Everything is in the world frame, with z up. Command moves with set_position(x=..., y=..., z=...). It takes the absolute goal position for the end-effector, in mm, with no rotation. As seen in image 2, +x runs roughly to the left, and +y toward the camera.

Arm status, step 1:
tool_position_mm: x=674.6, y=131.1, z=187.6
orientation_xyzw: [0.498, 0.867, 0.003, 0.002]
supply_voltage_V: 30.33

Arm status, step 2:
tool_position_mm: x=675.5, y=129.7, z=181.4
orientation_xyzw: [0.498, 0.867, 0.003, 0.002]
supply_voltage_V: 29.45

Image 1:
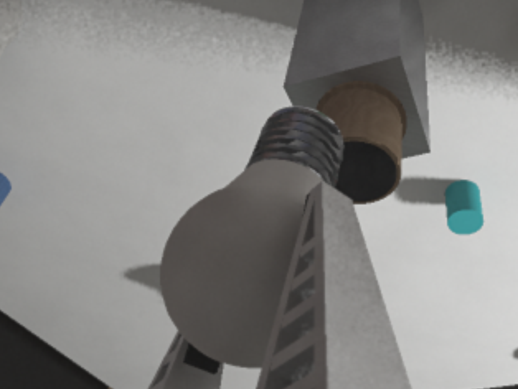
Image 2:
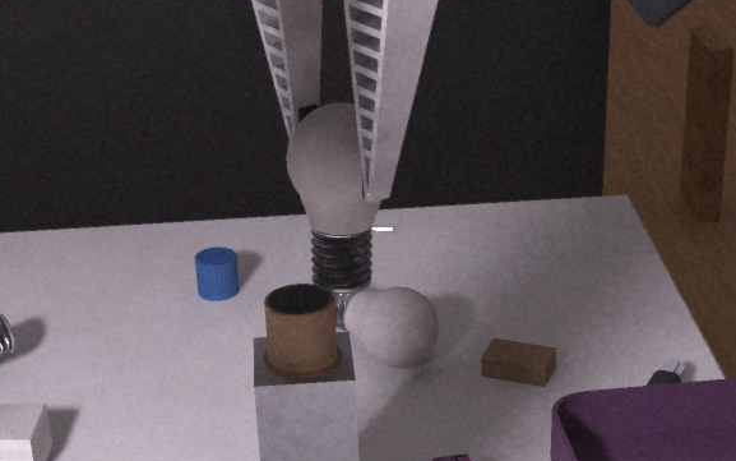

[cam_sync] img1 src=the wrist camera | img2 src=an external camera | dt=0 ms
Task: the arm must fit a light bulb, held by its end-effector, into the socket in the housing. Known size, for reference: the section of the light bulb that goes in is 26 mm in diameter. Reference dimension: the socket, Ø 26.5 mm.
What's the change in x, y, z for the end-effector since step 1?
x=0.9, y=-1.4, z=-6.2
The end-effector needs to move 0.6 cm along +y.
set_position(x=675.5, y=135.7, z=181.4)
